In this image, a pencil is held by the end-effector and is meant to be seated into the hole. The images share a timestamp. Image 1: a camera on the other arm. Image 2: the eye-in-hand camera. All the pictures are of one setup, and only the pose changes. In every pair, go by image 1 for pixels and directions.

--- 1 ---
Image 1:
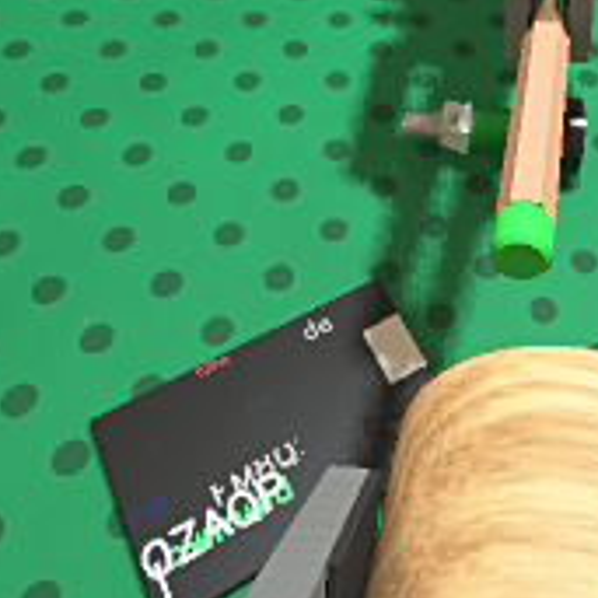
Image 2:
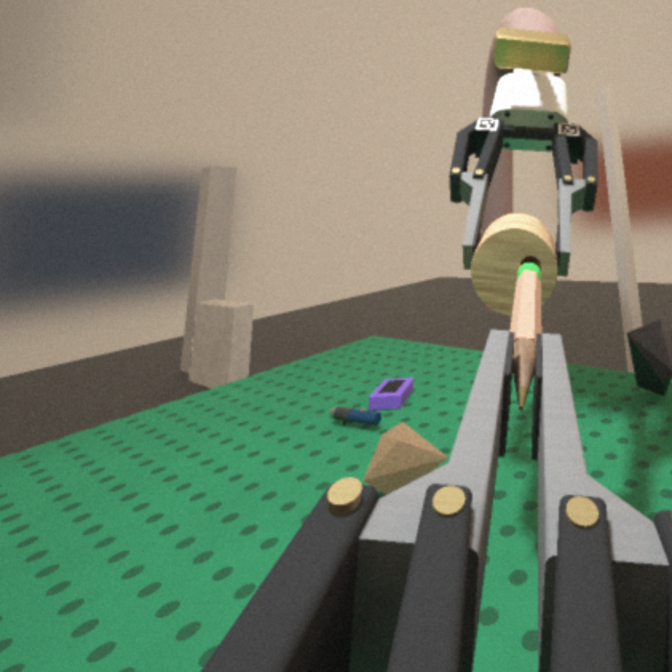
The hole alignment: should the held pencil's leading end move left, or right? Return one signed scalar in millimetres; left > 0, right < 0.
0.0
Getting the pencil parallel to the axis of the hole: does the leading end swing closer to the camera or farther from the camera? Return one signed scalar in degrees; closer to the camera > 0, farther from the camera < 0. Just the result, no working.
0
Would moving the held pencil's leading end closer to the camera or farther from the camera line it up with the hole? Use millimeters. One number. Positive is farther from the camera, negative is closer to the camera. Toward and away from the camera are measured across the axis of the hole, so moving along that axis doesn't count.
+5.7

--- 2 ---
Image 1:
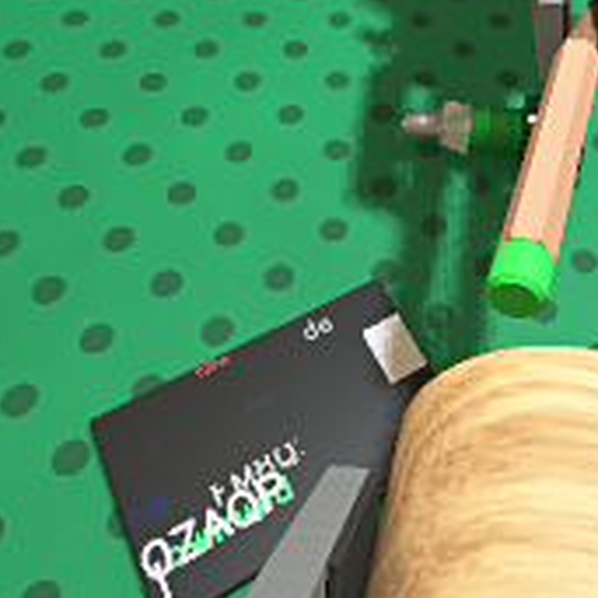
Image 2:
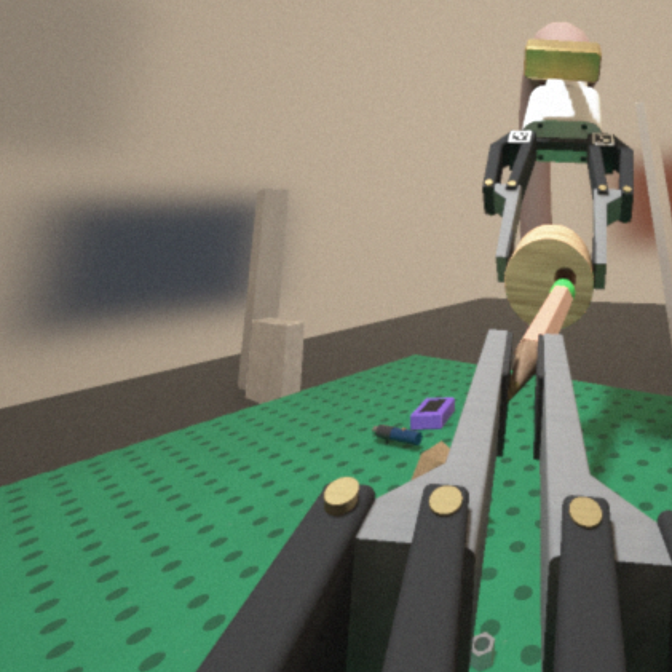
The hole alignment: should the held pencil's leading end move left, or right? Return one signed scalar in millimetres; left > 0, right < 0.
-0.2
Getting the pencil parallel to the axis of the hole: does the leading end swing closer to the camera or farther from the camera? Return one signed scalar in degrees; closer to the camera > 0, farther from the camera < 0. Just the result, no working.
+3
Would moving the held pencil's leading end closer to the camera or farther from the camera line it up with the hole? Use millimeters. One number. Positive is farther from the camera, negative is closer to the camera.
+1.6

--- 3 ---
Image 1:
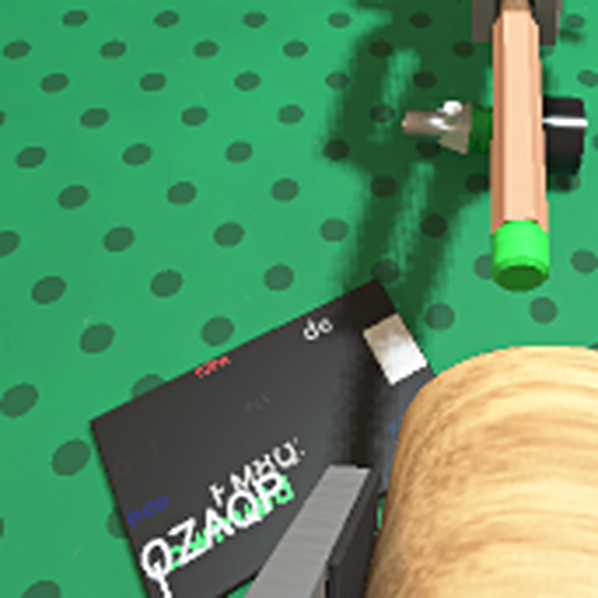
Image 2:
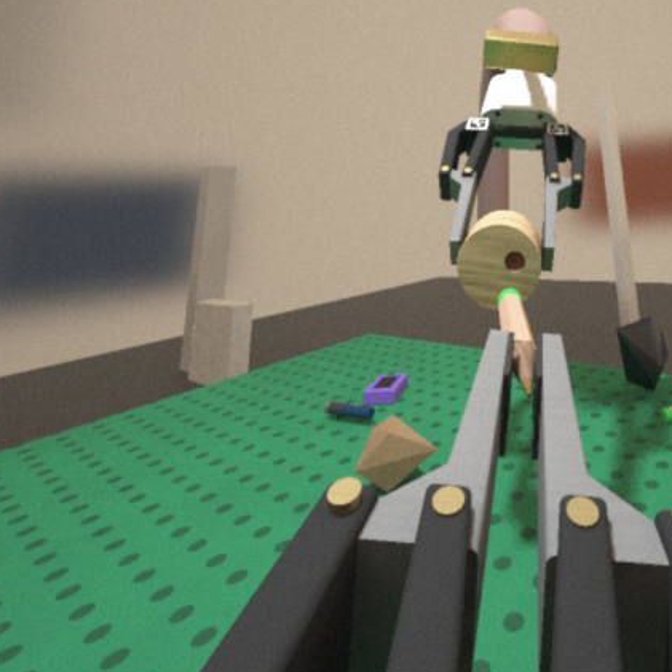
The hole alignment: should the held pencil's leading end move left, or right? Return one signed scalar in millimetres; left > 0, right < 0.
+0.5
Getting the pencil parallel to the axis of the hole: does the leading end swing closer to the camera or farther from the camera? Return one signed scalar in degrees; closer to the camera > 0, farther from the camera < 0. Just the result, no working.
+9
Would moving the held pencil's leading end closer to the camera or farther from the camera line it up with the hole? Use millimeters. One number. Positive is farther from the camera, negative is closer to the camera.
-5.9

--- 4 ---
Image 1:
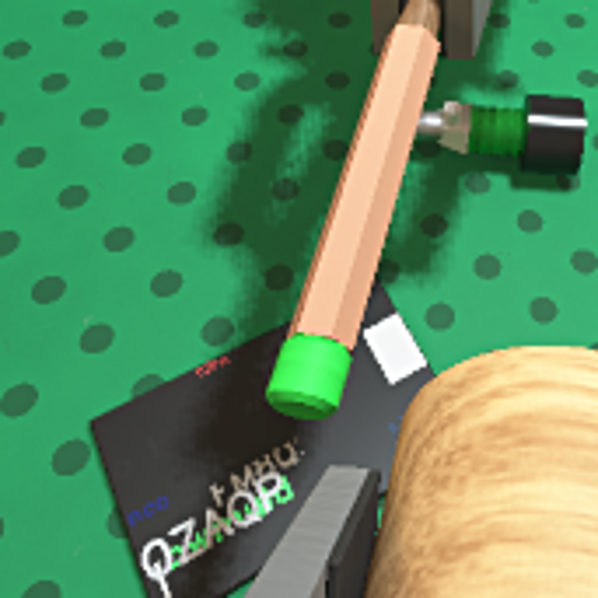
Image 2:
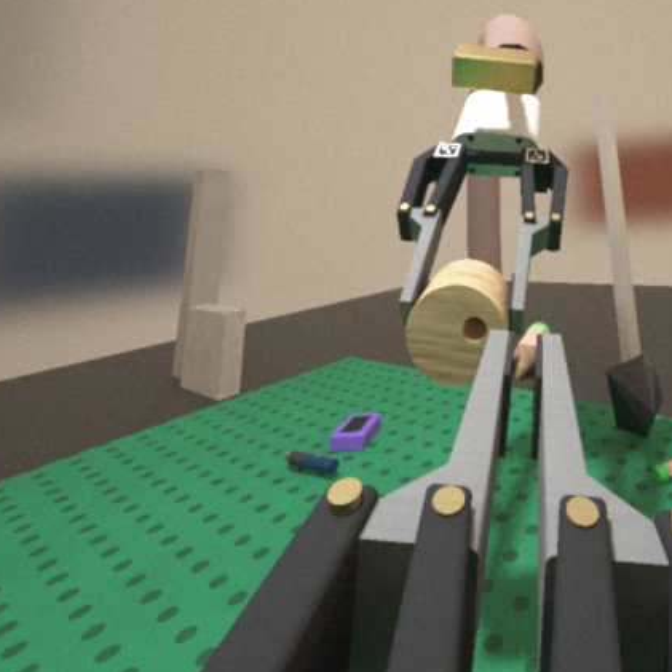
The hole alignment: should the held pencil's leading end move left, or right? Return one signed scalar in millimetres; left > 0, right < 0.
-27.5
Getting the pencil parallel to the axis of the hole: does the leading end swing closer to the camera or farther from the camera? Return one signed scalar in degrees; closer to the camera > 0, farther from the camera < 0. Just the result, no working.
+20
